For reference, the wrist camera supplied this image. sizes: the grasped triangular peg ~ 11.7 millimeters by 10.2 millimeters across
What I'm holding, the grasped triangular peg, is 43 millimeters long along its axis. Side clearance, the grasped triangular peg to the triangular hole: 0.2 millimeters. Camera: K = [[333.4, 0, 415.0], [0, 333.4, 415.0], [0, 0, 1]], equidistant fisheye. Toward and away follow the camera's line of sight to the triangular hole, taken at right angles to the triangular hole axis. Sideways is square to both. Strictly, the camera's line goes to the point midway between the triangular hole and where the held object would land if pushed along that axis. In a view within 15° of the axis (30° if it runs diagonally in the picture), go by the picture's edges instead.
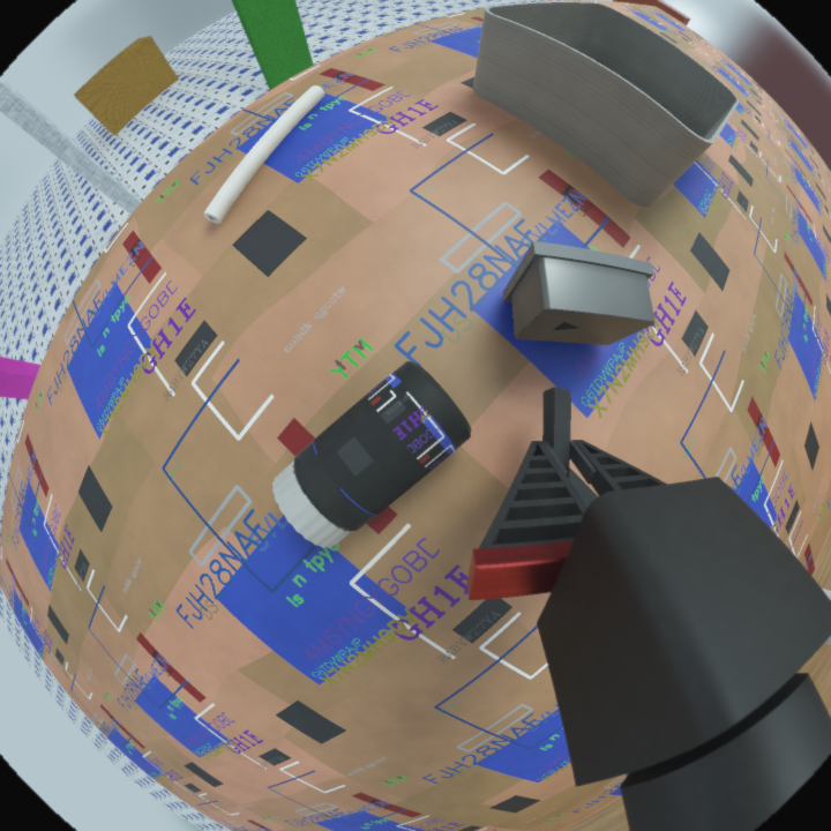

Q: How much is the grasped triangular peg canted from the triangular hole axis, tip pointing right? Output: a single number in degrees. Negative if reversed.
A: +2
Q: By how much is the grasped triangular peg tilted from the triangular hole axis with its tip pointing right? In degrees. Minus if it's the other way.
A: +2
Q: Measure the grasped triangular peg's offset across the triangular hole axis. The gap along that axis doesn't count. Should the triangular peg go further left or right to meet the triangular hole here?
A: right
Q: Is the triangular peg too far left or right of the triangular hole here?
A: left
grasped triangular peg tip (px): (556, 388)
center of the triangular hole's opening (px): (565, 326)
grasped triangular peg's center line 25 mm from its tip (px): (555, 451)
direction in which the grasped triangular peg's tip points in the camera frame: [0.04, -1.00, 0.07]
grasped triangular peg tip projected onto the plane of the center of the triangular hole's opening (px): (551, 325)
